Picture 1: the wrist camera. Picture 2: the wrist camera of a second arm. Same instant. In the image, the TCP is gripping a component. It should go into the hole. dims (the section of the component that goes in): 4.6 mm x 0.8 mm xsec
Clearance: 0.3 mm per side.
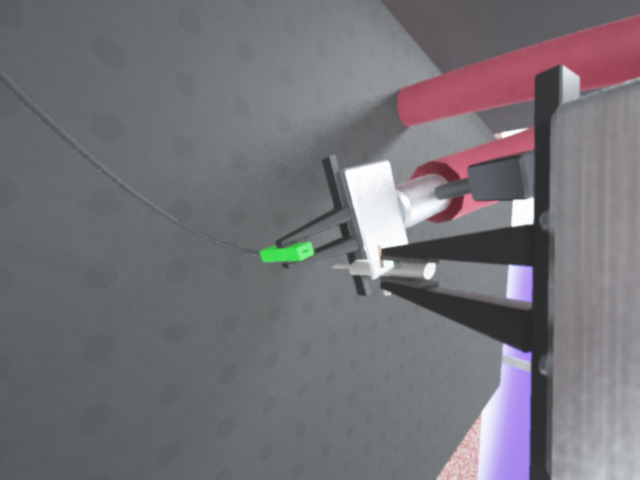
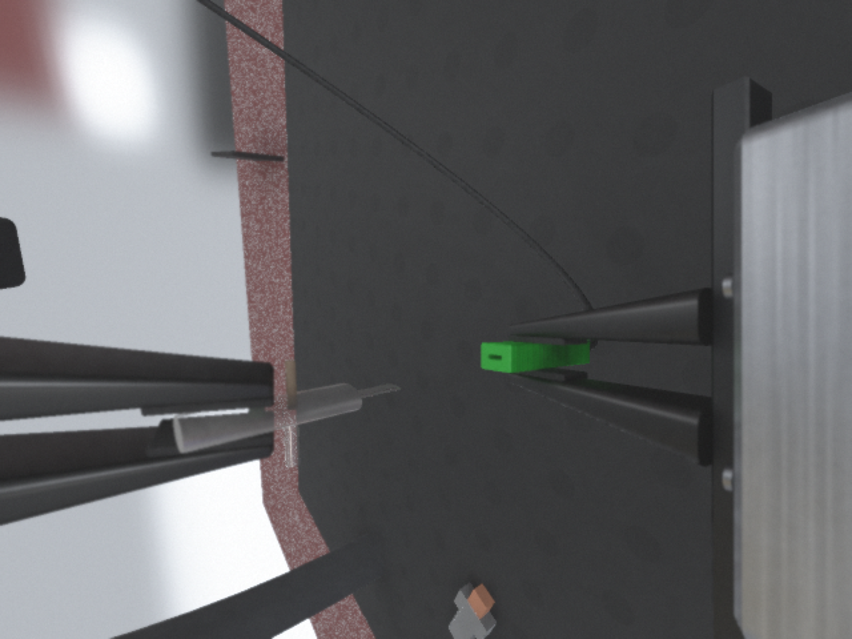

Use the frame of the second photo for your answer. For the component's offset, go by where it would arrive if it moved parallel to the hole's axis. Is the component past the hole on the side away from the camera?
Yes

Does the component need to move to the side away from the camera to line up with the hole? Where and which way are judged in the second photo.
No

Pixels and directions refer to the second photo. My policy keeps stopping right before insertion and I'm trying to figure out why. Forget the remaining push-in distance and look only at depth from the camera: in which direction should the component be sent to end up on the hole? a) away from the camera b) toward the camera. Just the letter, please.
b

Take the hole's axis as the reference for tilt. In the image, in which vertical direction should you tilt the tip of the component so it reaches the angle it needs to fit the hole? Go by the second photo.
Down

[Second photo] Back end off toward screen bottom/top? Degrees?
Toward screen bottom, 4°

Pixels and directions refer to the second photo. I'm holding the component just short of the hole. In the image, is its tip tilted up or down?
Up

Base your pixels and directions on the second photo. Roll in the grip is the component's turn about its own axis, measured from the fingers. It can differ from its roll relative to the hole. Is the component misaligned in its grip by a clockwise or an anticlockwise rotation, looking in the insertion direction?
Anticlockwise

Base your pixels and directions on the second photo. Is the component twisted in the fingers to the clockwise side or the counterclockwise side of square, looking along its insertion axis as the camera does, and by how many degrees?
the counterclockwise side, 15 degrees

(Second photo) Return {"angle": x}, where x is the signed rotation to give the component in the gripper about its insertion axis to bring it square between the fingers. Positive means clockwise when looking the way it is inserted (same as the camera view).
{"angle": 15}

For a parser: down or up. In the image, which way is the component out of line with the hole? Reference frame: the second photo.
down

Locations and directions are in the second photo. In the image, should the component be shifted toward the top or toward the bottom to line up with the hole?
Toward the top

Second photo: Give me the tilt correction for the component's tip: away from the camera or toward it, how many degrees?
Toward the camera, 3°

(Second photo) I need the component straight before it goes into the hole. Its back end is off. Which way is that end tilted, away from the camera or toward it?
Toward the camera.

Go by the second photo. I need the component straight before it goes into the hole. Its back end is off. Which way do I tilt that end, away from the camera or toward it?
Away from the camera.
